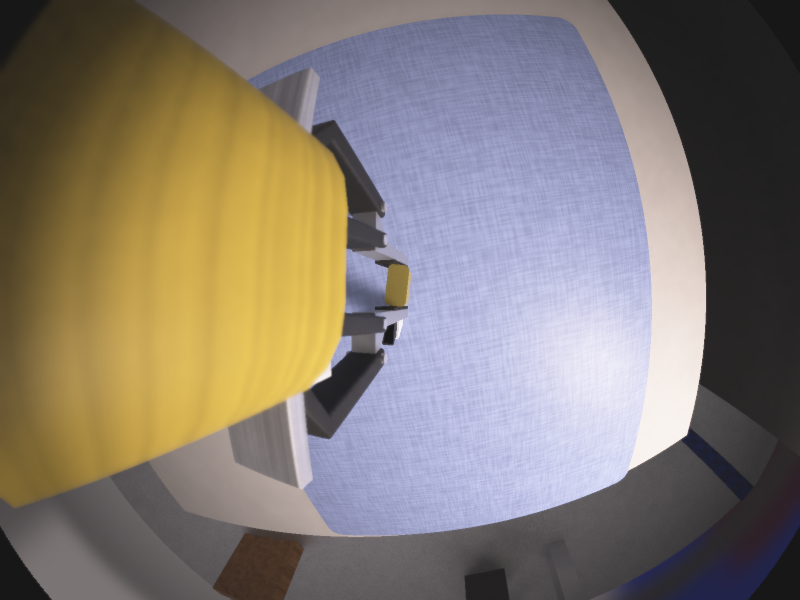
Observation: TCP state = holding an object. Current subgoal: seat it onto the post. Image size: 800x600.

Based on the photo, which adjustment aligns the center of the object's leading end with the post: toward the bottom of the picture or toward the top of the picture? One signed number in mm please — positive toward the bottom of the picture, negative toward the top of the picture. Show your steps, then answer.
Leading end at (400, 287), post at (388, 332)
Gap along the axis ≈ 2.3 mm
Pushed straight on, it lands at (401, 287)
Its miss has a component of 45.3 px toward the top of the picture
Scale that way ≈ 1.48 px/mm
Offset = 45.3 / 1.48 = 30.6 mm
So: 30.6
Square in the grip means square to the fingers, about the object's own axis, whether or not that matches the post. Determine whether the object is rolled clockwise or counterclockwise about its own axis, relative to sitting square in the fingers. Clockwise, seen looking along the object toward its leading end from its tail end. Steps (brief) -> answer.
Across its leading end, its midline runs from (398, 305) to (402, 270)
Square in the fingers, that would run from (400, 305) to (400, 270)
So it's rolled about 6° clockwise
So: Clockwise
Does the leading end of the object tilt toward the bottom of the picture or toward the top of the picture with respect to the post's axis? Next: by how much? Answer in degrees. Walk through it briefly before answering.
Leading end at (400, 287)
20 mm back along its center line: (398, 286)
If it were straight, that would be at (397, 293)
The difference has a component of 6.8 px toward the top of the picture
At about 1.74 px/mm, that's 6.8 / 1.74 = 3.9 mm
Its tail end leans asin(3.9 / 20) = 11° that way, so its leading end points toward the bottom of the picture
So: Down, 11 degrees
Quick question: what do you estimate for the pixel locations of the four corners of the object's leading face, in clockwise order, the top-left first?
(393, 269), (411, 271), (407, 306), (390, 304)
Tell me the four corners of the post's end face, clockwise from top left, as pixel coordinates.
(382, 318), (395, 318), (393, 345), (381, 344)
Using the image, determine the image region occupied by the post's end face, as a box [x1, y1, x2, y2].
[381, 318, 395, 345]
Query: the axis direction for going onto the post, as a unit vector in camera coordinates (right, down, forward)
[0.09, -0.20, 0.98]
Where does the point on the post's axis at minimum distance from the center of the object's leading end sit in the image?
(387, 333)
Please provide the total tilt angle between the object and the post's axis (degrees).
11 degrees
